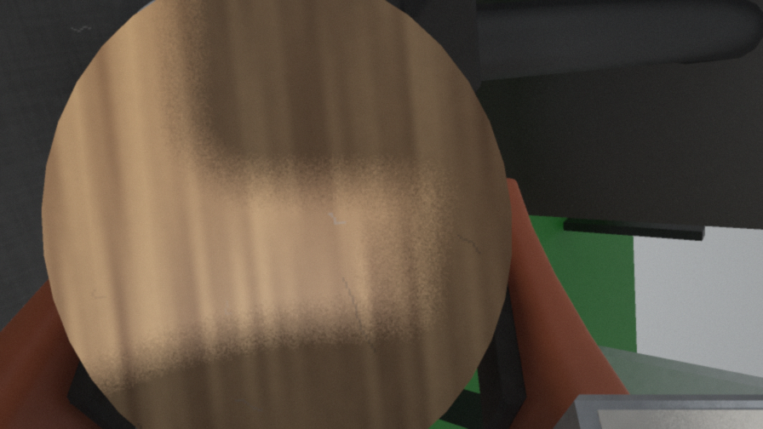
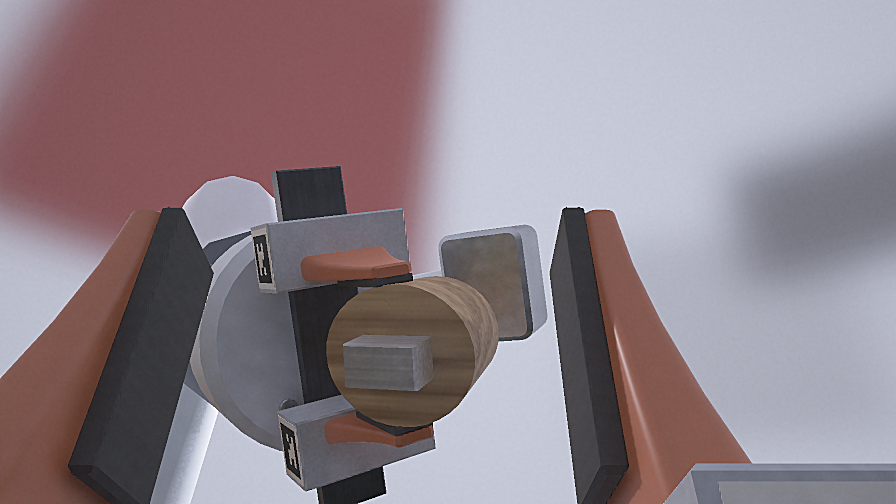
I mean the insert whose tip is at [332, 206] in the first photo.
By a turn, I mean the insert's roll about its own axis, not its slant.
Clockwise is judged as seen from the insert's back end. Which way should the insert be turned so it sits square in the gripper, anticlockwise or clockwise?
clockwise
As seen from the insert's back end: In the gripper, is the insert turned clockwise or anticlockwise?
anticlockwise
